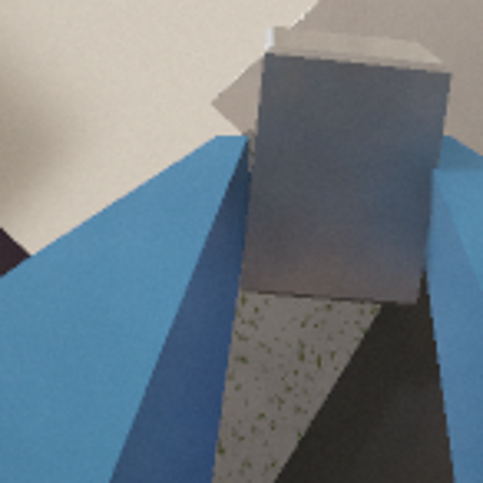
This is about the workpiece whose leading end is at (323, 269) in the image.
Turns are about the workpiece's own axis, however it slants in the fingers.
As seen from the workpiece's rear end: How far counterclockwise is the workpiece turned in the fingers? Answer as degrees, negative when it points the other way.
3.6

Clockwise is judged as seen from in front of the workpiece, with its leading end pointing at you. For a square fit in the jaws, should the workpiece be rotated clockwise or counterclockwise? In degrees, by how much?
Counterclockwise, 3.6°

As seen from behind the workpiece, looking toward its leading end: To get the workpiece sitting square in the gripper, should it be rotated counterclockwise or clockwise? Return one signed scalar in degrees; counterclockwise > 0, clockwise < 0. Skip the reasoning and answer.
-3.6
